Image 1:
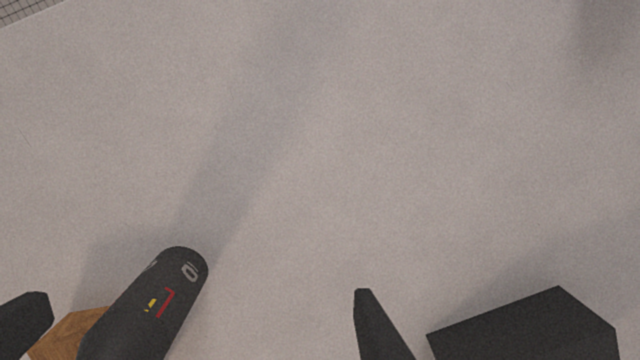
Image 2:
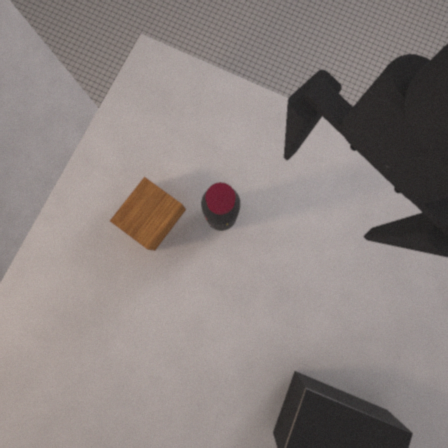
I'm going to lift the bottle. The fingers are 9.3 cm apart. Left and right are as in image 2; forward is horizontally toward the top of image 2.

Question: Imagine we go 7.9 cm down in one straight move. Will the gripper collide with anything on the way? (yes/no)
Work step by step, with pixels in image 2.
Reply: Path of the gripper's tip: [328, 193] to [304, 209]
Height above the table: 12.3 cm to 4.4 cm
Nothing is in the way.
Answer: no
